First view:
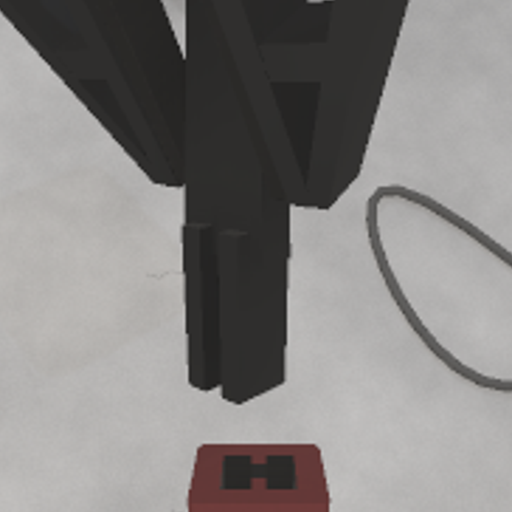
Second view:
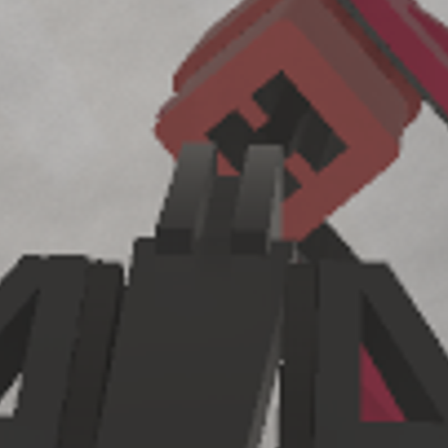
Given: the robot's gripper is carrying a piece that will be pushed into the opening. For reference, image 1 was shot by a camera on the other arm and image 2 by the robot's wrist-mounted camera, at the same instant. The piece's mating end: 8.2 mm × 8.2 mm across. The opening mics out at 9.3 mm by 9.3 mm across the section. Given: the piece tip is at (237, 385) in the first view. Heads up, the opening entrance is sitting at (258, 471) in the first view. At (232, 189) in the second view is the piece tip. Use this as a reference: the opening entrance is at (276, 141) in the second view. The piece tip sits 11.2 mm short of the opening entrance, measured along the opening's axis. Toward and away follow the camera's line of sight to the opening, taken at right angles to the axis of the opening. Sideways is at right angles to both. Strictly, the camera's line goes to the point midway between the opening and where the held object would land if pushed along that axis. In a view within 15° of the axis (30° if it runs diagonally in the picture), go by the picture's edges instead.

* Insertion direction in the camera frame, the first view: [0.00, 0.93, 0.37]
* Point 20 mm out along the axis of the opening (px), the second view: (246, 209)
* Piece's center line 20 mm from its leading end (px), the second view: (210, 290)
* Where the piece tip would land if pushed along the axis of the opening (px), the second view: (249, 153)
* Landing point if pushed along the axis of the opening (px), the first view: (238, 468)
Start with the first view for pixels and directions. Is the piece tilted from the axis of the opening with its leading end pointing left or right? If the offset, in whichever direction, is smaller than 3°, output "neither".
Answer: neither
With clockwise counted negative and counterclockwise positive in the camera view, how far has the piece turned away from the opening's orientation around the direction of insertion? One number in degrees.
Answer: -42°
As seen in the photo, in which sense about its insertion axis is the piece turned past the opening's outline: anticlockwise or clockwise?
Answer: clockwise
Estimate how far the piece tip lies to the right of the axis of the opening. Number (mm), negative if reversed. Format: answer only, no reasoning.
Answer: -2.6
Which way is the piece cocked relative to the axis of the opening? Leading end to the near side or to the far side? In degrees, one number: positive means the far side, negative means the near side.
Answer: 5
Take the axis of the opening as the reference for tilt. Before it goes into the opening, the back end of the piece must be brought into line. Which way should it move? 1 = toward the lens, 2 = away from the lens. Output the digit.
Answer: 2
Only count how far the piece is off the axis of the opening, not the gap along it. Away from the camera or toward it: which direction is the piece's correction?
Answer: Toward the camera.
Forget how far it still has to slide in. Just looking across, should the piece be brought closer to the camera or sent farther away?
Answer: closer
